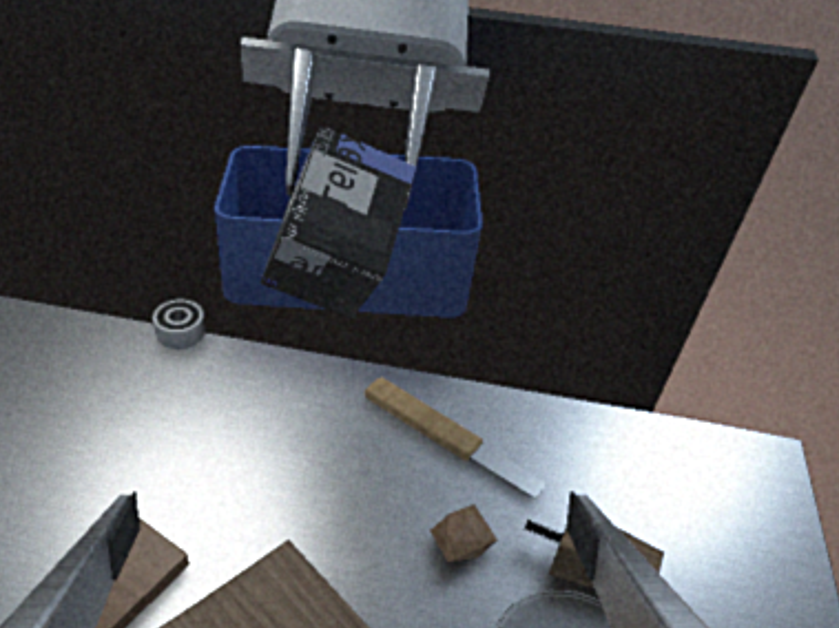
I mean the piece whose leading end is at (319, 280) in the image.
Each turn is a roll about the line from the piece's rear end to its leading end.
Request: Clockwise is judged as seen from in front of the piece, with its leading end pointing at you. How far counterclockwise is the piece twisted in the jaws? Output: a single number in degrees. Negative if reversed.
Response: -15
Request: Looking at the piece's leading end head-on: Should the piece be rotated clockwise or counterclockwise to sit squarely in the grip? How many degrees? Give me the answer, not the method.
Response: Counterclockwise, 15°
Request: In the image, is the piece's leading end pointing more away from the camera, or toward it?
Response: Toward
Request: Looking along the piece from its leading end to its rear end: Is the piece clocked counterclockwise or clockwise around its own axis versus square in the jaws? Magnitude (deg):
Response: Clockwise, 15°
